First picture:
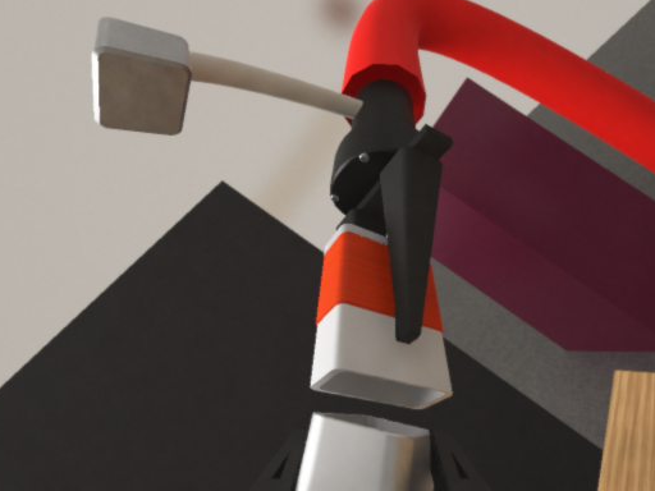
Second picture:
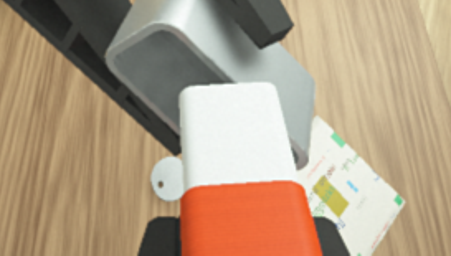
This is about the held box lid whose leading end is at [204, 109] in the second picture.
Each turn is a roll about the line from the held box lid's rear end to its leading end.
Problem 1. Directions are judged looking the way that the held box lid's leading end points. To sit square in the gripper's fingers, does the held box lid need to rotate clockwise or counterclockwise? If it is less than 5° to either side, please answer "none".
clockwise
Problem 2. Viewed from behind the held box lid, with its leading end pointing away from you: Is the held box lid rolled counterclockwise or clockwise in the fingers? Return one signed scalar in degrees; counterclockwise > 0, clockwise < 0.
17
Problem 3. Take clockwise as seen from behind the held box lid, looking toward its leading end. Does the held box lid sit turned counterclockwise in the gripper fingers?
yes
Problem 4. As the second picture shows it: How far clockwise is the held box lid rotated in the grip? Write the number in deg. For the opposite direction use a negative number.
17
